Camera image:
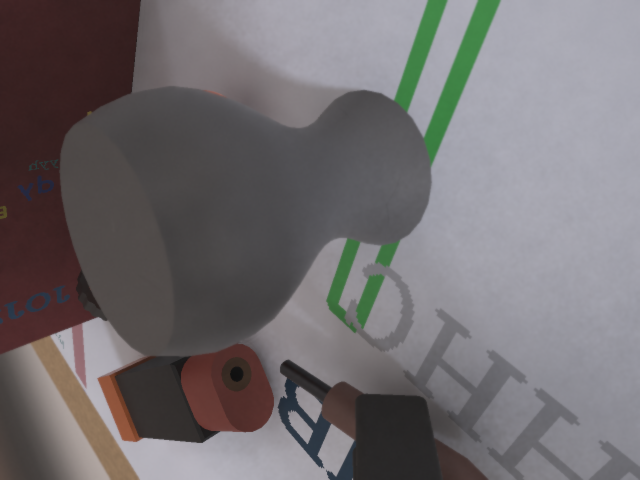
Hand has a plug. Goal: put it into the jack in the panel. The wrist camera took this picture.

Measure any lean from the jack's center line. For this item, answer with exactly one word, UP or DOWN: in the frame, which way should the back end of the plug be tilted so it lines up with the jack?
UP

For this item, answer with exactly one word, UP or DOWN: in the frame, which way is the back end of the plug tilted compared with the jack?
DOWN

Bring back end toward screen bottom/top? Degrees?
Toward screen top, 32°

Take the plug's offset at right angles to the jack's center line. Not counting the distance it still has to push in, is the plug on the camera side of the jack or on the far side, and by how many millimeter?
On the far side, 1.1 mm.

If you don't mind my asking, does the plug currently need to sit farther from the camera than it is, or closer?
closer

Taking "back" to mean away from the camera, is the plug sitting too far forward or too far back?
too far back

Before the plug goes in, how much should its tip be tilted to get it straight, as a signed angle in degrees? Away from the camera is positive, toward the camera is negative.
+12°

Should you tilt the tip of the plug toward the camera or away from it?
away
